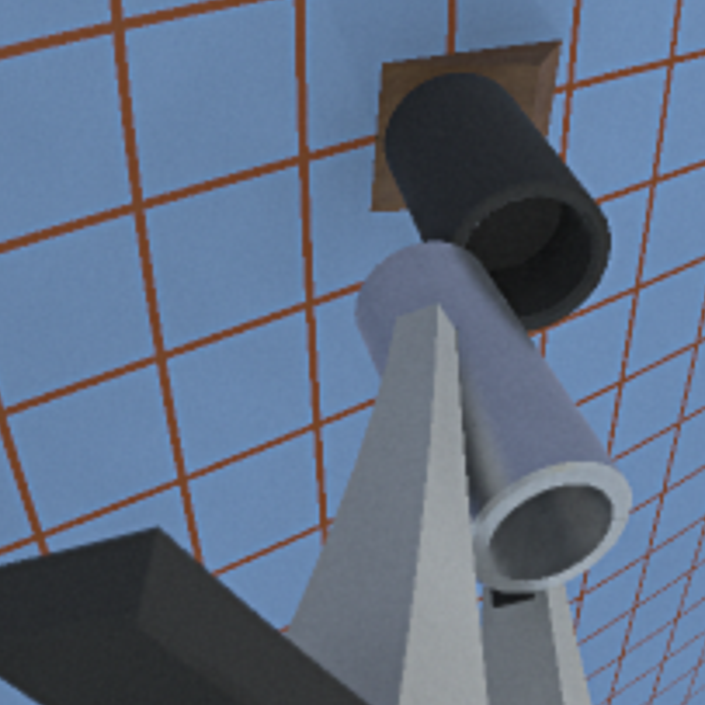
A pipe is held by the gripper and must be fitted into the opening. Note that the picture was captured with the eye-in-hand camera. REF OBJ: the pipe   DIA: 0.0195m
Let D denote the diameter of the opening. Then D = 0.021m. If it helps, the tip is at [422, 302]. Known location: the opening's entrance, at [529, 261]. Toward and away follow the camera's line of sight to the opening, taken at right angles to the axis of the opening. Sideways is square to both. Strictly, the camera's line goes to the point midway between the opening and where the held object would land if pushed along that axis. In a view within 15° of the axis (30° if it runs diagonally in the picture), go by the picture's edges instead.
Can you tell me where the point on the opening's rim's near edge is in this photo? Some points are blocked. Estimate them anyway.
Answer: [504, 208]
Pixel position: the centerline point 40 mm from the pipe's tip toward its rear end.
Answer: [531, 497]
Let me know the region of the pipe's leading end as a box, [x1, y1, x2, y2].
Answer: [355, 242, 488, 359]
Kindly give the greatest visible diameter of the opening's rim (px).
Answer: 140 px
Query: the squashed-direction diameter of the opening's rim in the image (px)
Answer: 112 px
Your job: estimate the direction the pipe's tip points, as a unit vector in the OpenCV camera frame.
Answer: [-0.34, -0.49, 0.80]
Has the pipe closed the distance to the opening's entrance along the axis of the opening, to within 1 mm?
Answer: No
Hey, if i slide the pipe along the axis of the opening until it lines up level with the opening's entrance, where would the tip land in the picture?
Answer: [411, 274]
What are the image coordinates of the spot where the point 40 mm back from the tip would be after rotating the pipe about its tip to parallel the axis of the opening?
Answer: [506, 501]
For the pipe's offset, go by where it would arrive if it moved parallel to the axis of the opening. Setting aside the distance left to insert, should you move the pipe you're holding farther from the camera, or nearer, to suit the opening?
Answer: Farther
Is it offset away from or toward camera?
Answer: Toward
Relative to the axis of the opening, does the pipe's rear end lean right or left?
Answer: Right
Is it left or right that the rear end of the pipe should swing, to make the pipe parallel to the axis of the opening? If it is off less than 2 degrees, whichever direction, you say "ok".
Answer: Left
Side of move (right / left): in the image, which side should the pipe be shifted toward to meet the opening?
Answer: Right
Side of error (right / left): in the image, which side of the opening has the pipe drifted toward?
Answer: Left
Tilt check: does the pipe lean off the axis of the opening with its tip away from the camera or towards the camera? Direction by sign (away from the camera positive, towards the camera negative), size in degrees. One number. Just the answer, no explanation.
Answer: -2
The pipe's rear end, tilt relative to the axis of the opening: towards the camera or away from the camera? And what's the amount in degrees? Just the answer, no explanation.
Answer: Away, 2 degrees
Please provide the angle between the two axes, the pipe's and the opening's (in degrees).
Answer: 4 degrees
